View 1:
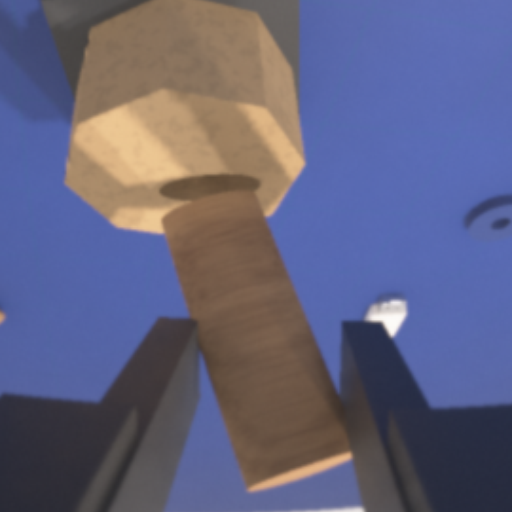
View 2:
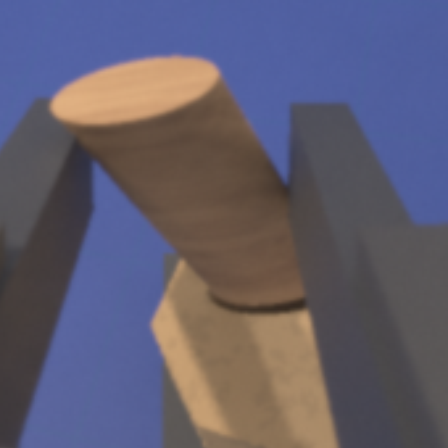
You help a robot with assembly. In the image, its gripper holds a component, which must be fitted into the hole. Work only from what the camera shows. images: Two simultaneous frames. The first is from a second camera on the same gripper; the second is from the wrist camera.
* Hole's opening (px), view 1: (210, 187)
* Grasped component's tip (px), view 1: (209, 208)
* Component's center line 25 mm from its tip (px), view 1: (238, 291)
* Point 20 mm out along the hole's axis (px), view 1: (212, 254)
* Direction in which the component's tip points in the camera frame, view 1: [-0.33, -0.73, 0.60]
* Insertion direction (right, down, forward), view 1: [-0.09, -0.78, 0.62]
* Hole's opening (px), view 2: (273, 288)
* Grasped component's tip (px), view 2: (274, 280)
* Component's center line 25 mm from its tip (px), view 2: (234, 228)
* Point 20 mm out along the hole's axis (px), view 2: (269, 245)
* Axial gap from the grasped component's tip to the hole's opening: 7.3 mm
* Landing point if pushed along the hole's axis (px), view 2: (275, 294)
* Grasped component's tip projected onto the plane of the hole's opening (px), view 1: (208, 184)
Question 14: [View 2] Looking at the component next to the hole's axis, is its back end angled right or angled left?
Left
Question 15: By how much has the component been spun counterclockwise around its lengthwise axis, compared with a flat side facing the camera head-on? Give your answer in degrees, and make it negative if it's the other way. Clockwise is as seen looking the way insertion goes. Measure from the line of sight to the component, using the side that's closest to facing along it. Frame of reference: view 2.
-32
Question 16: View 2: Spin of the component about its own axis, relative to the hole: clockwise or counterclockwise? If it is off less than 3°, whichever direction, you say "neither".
neither
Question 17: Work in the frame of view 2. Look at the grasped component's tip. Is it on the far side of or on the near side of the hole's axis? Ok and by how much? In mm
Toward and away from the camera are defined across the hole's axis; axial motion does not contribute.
1.5 mm to the near side
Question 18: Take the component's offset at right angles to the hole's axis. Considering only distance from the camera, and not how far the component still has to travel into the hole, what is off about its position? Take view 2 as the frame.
It is too close to the camera
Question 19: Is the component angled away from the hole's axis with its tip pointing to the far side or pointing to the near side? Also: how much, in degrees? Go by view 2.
1° to the far side
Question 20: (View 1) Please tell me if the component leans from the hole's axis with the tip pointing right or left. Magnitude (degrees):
14° left
